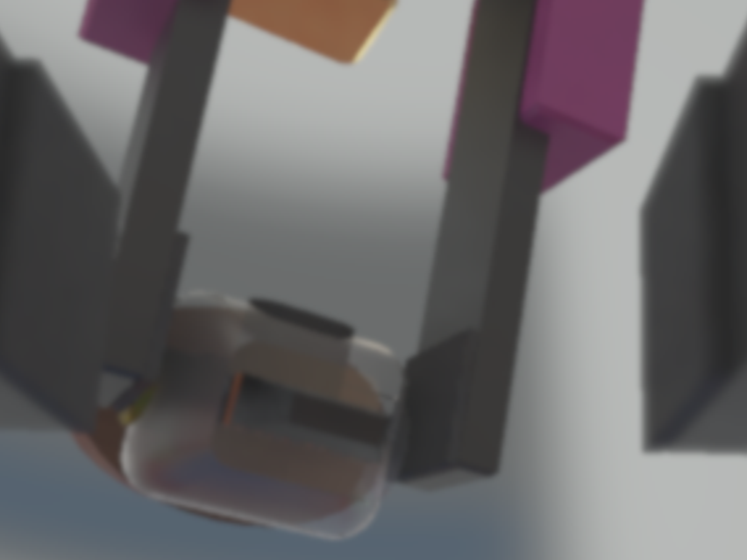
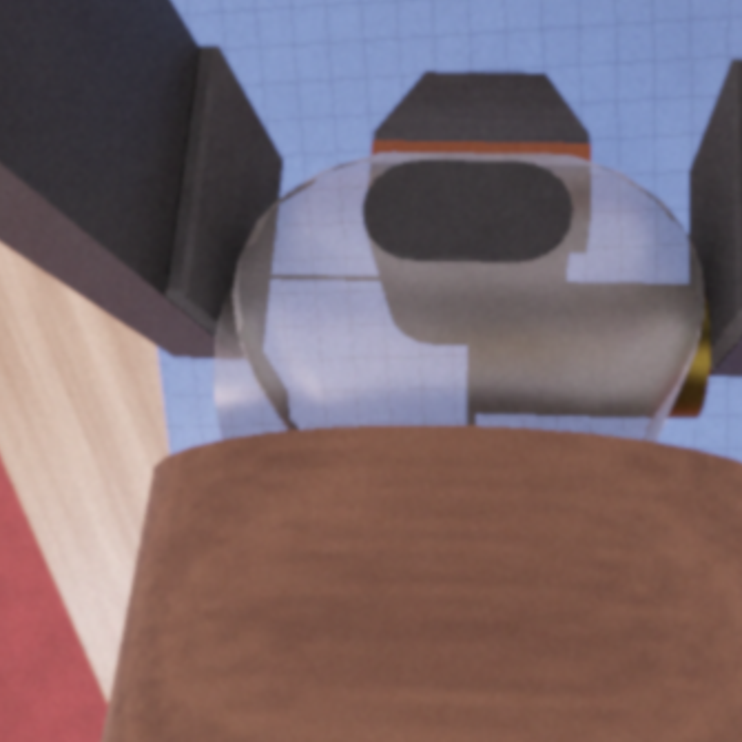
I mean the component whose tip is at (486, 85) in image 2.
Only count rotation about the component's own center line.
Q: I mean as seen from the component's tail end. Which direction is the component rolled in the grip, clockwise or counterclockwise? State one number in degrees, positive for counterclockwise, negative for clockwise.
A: 0
